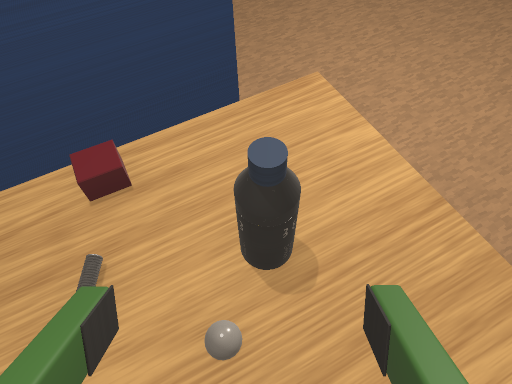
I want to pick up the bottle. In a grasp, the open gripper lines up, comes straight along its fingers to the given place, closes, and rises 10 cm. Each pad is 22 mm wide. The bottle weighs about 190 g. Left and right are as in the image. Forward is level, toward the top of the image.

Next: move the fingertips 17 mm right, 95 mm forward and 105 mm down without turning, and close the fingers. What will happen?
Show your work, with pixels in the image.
Open fingertips: (204, 229) and (336, 228)
Their height above the table: 76 mm
Way in: clear.
The fingers overlap it by 14 mm from their tips.
They meet a corner or a slope.
That's too steep for friction to hold.
Answer: It slips out as the fingers close.

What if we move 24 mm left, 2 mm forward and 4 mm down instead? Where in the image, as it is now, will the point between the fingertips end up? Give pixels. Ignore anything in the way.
(185, 304)

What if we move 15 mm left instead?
(204, 307)

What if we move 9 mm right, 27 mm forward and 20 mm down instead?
(261, 267)

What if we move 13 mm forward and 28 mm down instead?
(243, 298)

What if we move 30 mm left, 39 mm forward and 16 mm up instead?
(174, 211)

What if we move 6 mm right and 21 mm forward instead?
(254, 261)

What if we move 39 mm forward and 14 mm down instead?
(243, 241)

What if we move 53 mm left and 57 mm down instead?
(150, 338)
